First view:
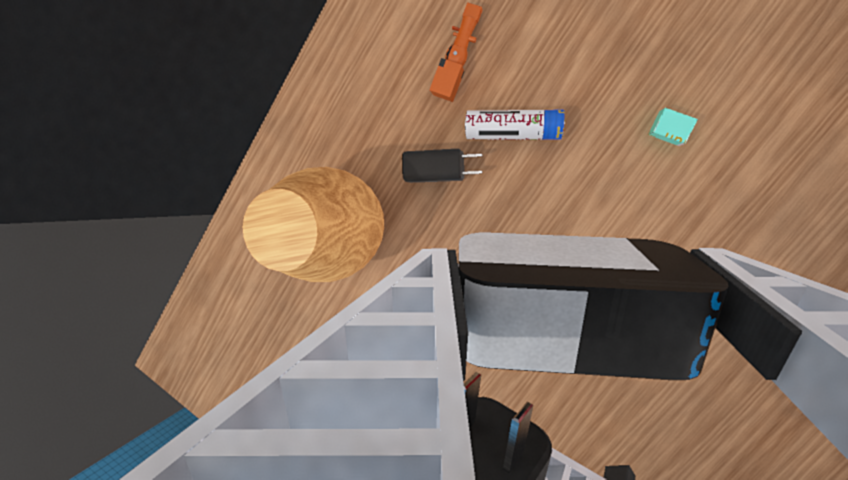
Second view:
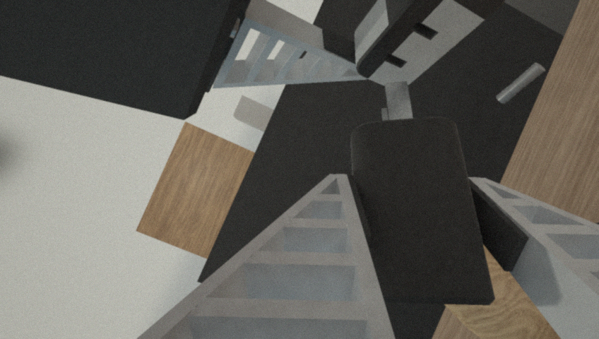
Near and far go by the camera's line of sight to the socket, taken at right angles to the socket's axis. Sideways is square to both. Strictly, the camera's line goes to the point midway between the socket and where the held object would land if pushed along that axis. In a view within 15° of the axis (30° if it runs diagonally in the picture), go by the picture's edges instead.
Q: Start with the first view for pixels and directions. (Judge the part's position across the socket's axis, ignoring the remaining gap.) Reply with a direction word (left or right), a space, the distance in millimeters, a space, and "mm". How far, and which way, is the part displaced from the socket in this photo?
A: left 8.4 mm
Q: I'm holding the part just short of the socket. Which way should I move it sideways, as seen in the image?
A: Right.
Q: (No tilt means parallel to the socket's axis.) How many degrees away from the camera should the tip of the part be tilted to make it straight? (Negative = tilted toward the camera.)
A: 2.3°
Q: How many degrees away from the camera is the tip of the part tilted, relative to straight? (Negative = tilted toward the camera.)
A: -2.3°
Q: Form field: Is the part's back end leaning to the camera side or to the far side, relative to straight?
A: The back end leans 2.3° to the far side.
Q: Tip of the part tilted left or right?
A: Right
